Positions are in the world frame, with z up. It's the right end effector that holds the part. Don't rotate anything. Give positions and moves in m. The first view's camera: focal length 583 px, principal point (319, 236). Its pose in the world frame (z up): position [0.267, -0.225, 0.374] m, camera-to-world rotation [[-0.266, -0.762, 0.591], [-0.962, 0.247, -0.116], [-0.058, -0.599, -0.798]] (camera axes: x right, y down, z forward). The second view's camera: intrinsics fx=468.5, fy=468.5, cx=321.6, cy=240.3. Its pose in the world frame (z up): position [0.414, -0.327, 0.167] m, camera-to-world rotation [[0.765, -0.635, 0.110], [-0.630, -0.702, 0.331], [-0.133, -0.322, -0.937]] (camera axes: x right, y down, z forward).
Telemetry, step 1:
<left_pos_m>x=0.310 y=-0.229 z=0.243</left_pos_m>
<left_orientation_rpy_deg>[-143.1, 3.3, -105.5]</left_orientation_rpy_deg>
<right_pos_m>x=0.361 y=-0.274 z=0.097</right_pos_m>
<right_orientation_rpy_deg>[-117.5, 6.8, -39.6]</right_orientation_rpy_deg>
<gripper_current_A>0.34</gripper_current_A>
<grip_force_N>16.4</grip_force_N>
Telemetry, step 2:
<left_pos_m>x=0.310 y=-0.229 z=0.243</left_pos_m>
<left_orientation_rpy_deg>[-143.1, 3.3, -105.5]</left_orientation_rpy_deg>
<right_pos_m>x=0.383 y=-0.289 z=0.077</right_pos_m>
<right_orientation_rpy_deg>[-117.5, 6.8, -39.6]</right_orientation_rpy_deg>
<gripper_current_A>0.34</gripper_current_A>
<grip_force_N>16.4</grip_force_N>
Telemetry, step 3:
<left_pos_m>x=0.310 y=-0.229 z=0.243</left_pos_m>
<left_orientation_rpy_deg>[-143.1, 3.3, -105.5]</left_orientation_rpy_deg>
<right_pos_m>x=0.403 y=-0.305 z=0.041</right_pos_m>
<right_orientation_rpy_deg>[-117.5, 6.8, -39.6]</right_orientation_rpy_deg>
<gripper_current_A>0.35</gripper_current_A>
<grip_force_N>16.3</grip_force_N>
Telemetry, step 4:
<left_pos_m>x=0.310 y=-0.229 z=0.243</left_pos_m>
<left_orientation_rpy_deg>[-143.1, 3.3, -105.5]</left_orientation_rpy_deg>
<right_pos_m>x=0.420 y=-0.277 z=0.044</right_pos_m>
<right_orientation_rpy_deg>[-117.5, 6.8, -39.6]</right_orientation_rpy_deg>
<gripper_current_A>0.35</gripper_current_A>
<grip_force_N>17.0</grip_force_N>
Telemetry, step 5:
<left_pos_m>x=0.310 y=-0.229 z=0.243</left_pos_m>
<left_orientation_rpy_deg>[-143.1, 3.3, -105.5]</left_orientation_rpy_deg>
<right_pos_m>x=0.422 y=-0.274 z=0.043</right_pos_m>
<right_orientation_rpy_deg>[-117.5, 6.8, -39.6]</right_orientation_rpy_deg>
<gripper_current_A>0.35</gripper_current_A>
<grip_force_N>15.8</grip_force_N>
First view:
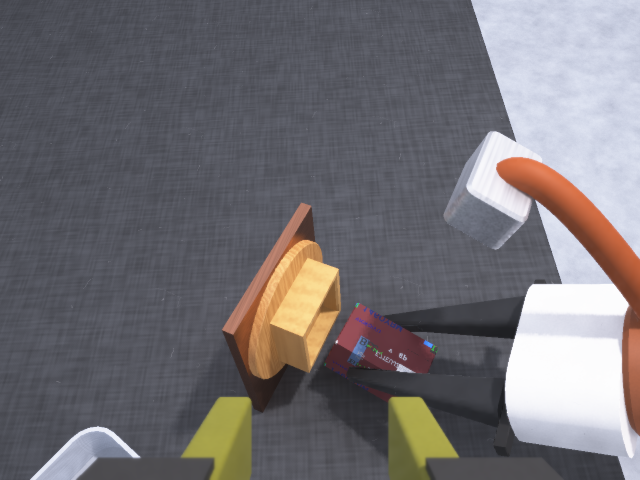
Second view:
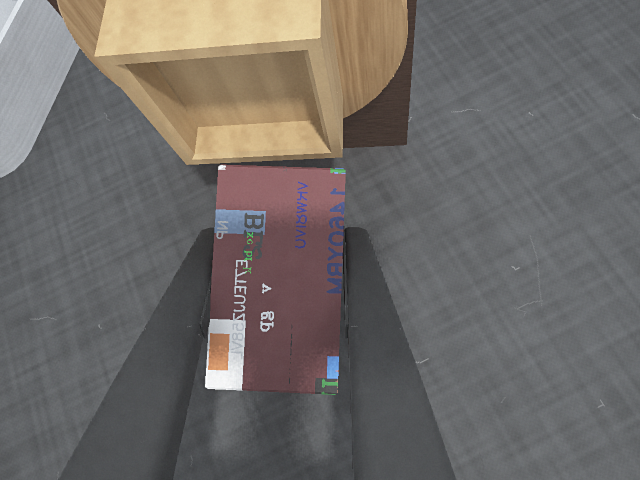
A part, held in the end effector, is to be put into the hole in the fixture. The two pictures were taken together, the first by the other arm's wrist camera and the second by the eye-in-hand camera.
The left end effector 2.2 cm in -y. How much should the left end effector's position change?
x=0.000 y=-0.022 z=0.000
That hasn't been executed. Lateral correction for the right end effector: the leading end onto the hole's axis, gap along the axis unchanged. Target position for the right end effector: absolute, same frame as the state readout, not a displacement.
x=0.416 y=-0.269 z=0.067
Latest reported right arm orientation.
[-117.5, 6.8, -39.6]
